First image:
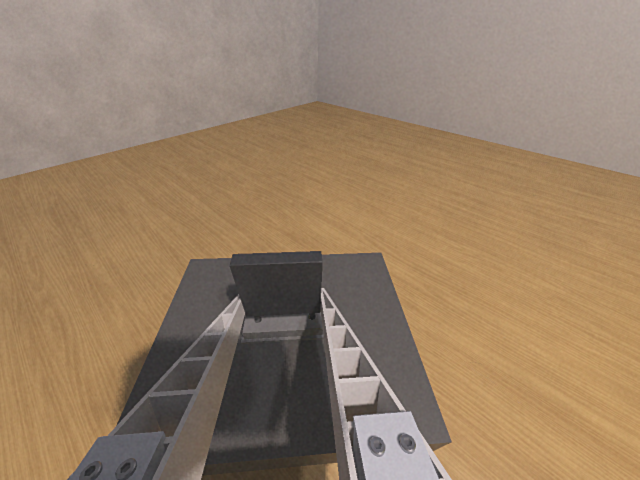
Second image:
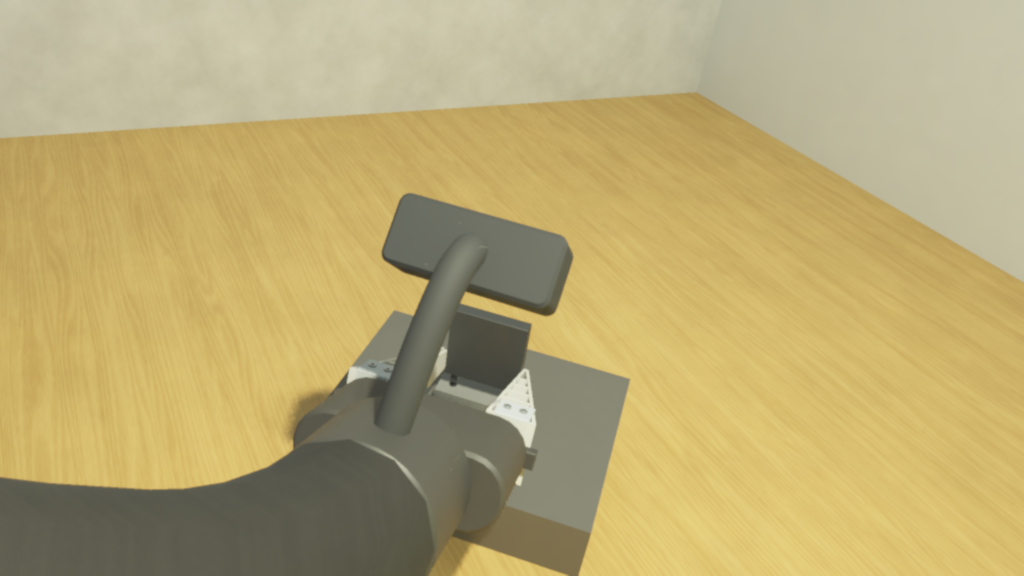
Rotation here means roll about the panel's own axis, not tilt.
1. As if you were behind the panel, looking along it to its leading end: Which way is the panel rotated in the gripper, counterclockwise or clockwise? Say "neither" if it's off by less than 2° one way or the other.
neither
